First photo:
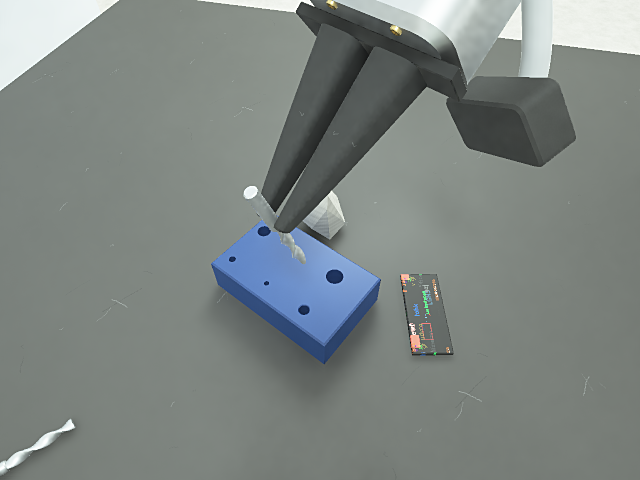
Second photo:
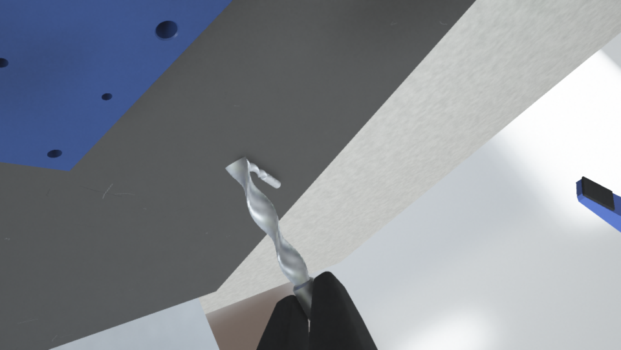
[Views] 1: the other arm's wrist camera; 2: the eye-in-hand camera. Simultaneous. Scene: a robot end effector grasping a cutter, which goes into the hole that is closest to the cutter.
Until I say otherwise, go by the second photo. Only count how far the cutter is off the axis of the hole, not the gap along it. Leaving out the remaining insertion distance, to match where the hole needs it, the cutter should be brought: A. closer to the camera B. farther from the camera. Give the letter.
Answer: B
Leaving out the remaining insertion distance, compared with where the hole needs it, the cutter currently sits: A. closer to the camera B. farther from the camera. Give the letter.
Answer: A
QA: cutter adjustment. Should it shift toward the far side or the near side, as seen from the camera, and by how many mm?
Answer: Far side, 0.7 mm
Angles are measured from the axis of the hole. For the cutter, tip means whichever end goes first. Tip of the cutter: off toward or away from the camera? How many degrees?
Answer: Toward, 19°
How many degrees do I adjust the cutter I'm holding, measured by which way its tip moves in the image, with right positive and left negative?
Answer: 2°
